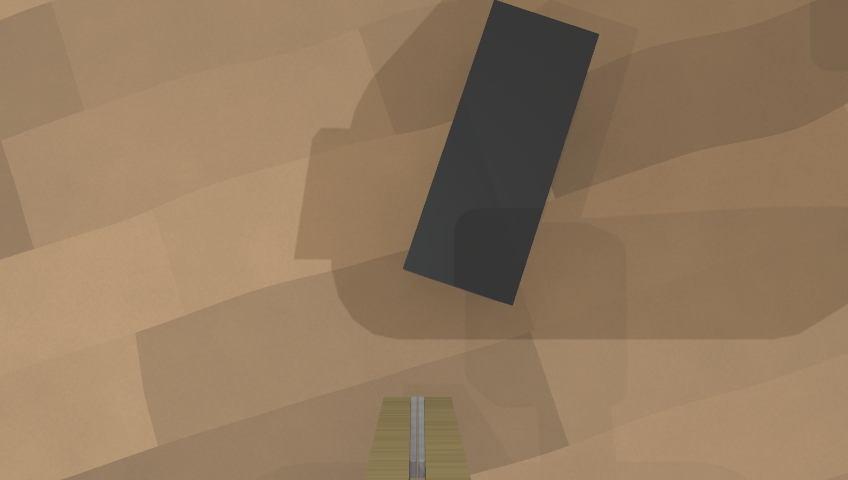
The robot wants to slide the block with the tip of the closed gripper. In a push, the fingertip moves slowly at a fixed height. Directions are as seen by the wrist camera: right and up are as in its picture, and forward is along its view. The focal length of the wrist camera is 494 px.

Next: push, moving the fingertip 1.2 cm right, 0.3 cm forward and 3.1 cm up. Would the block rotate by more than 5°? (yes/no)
no
